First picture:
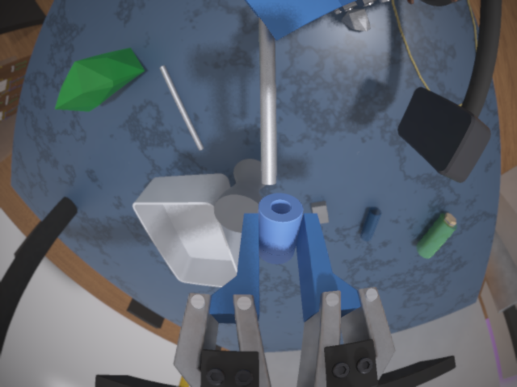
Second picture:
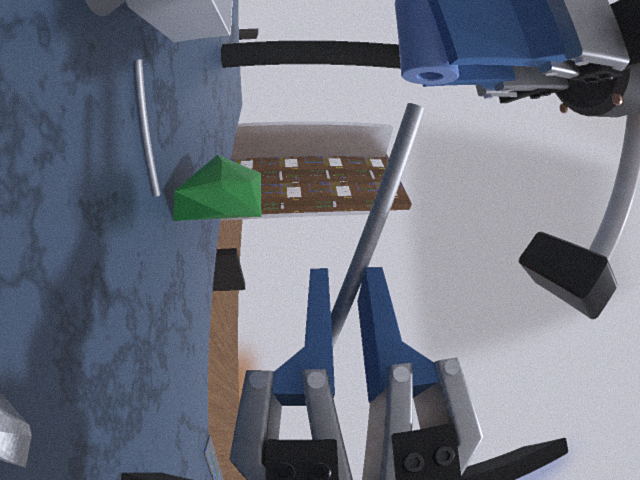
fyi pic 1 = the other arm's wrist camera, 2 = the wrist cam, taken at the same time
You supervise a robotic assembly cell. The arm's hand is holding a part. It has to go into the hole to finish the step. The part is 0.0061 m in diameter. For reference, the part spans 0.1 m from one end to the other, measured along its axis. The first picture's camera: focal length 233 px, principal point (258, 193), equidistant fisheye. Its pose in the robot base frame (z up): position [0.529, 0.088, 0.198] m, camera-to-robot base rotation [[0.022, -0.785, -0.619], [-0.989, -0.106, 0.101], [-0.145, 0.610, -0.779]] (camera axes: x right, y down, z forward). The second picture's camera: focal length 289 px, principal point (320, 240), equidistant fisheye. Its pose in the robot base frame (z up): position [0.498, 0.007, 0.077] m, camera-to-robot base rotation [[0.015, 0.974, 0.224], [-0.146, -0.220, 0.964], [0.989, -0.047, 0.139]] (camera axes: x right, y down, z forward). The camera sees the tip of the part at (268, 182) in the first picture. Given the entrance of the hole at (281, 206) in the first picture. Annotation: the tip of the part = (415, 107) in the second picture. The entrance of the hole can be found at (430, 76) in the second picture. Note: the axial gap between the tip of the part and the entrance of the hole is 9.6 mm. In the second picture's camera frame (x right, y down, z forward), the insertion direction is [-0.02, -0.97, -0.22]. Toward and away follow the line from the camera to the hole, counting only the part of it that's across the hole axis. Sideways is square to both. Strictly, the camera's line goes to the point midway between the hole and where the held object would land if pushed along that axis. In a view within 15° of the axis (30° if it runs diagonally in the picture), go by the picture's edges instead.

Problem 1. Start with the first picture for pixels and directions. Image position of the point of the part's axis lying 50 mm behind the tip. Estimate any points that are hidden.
(267, 57)

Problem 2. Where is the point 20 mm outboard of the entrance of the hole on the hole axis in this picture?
(285, 165)

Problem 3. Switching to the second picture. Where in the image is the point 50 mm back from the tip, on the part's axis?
(366, 245)

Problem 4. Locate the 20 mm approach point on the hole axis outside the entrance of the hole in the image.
(433, 135)

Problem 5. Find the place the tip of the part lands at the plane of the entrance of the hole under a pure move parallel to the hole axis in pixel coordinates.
(414, 80)

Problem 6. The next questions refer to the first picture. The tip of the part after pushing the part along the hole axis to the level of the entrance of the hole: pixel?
(267, 200)

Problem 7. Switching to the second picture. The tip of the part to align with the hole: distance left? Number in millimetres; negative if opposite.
-5.4

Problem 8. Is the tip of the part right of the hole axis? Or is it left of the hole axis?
Left

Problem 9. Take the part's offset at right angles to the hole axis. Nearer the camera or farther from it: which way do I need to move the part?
Nearer the camera.

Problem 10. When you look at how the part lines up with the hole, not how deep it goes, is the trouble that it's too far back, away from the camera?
Yes

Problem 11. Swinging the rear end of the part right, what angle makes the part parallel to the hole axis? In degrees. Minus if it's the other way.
+19

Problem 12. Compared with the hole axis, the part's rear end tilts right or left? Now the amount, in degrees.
Left, 19 deg

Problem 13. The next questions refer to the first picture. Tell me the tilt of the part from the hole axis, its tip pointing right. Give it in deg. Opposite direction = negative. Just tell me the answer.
+4

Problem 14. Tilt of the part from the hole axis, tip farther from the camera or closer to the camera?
Closer

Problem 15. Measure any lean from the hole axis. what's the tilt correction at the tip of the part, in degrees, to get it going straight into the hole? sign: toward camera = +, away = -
-19°
